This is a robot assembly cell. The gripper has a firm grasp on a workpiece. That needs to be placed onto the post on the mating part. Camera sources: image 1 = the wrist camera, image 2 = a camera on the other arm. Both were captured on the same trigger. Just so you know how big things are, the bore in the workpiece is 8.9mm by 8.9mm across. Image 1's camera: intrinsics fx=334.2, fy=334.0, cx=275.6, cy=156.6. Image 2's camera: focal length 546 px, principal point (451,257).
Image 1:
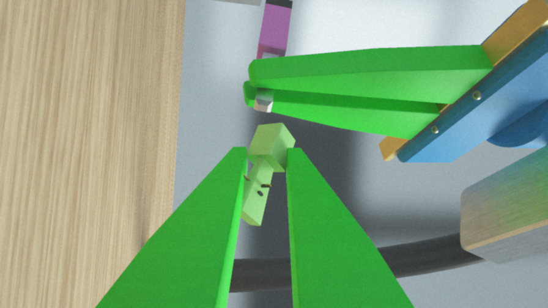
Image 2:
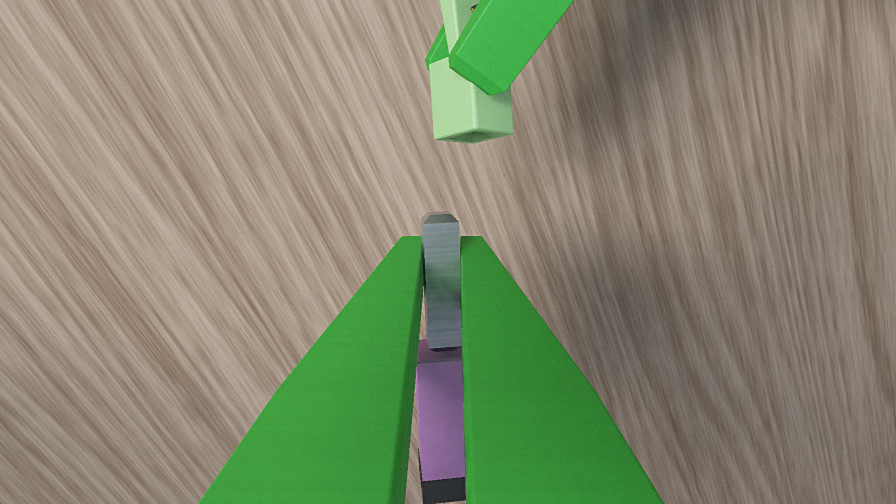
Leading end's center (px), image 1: (276,132)
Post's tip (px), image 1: (262,108)
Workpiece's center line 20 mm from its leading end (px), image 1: (262,172)
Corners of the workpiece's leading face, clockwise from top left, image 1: (257,124), (282,122), (296,140), (271,142)
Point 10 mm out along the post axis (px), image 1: (259,125)
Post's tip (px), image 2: (439,212)
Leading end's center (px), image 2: (473,137)
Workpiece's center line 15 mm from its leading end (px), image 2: (469,67)
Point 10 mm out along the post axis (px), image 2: (437,169)
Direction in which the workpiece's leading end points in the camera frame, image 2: [0.07, 1.00, 0.03]
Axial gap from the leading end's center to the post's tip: 17 mm
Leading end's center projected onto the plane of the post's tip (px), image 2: (475,216)
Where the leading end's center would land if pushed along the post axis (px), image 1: (280,101)
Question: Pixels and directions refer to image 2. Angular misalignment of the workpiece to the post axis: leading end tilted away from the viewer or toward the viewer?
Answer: Toward
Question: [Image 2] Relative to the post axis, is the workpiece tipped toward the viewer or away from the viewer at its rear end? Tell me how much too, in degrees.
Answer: Away, 11 degrees
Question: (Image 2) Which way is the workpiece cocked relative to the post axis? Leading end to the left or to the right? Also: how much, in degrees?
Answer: Right, 2 degrees
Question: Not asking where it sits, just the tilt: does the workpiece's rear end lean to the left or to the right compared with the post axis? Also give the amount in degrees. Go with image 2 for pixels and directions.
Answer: Left, 2 degrees
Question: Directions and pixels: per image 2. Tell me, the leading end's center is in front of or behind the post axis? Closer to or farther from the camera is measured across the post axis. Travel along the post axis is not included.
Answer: In front
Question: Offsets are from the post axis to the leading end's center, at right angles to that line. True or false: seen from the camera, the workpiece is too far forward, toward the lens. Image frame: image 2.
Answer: True
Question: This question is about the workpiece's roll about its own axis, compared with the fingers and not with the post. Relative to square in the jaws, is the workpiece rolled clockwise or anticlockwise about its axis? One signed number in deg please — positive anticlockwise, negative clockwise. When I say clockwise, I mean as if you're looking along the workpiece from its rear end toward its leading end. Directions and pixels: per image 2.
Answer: 31
